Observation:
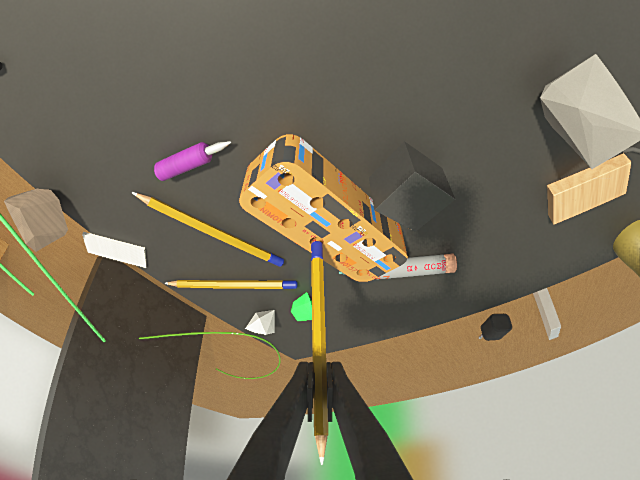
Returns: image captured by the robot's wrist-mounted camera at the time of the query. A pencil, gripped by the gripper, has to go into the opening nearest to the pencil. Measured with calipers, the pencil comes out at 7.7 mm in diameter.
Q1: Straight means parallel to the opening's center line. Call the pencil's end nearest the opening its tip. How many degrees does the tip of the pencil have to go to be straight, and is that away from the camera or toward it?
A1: 3°, away from the camera
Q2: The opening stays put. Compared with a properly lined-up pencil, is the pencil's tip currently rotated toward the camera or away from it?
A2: The tip is rotated 3° toward the camera.
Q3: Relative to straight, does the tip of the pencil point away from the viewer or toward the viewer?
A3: toward
